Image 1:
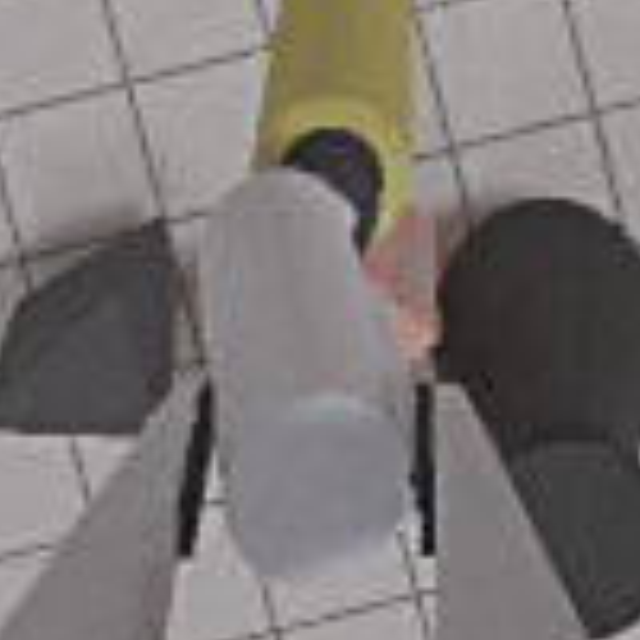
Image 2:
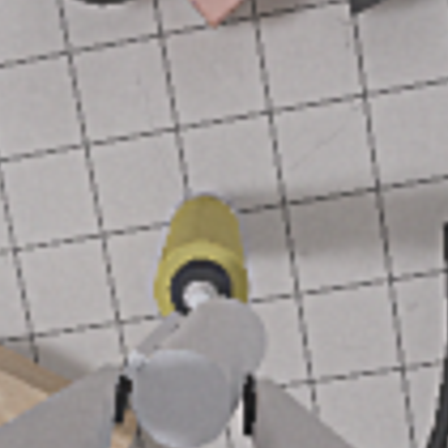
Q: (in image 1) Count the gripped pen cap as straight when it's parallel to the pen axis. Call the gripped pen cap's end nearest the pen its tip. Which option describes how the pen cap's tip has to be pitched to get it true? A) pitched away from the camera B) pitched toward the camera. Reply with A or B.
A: B

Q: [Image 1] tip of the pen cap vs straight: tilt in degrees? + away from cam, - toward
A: +4°

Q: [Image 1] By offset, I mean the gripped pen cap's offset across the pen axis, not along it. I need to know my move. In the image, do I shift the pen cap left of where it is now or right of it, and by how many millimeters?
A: Right of it, 5.3 mm

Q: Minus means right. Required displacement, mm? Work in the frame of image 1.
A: -5.3 mm

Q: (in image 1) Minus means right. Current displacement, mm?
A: 5.3 mm

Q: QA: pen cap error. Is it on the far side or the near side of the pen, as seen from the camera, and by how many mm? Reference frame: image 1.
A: Near side, 4.5 mm

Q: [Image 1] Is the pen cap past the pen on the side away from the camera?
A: No

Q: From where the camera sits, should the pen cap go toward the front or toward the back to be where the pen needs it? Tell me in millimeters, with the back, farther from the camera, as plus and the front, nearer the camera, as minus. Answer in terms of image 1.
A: +4.5 mm

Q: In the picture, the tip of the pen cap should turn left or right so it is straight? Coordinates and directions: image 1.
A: right
